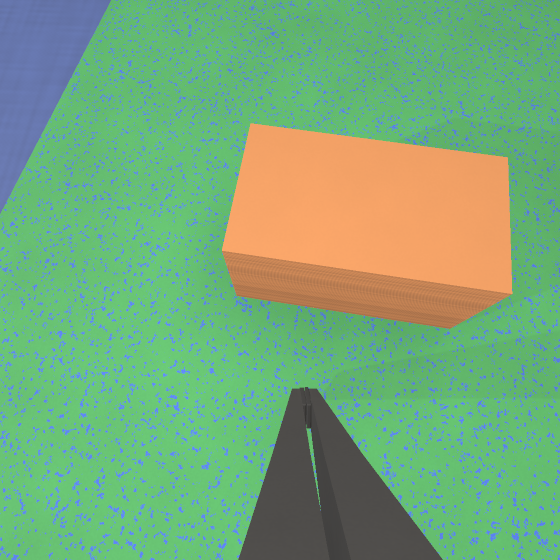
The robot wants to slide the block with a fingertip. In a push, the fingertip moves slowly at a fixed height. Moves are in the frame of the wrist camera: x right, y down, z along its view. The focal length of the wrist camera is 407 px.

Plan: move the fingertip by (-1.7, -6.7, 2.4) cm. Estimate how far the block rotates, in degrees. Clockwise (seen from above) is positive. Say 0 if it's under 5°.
29

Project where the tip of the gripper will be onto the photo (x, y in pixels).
(263, 235)

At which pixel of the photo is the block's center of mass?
(357, 234)

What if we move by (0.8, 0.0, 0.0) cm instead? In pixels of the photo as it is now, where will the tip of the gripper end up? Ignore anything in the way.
(323, 398)

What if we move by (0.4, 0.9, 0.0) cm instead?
(313, 420)

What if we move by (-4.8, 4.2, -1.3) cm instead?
(174, 522)
